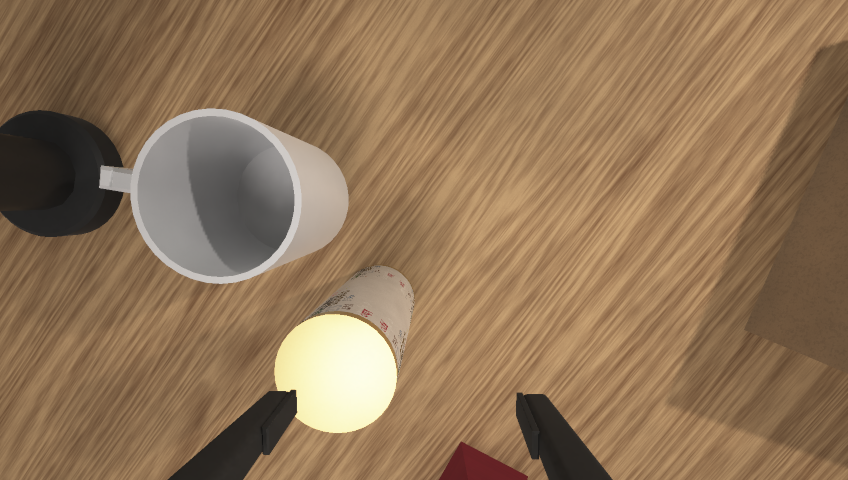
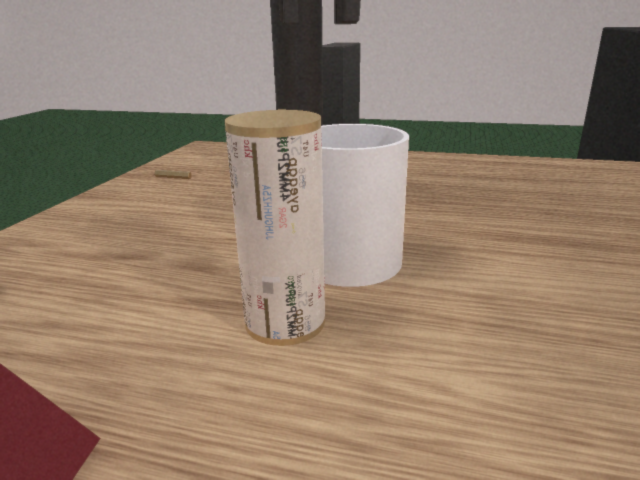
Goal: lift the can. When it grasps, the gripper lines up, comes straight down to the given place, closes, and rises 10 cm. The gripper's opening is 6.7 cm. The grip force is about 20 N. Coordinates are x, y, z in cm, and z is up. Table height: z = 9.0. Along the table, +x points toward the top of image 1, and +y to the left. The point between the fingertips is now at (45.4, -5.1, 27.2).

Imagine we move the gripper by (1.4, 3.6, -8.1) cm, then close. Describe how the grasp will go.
It slips out as the fingers close.

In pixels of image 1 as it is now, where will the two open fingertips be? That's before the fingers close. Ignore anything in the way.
(282, 295) and (414, 295)
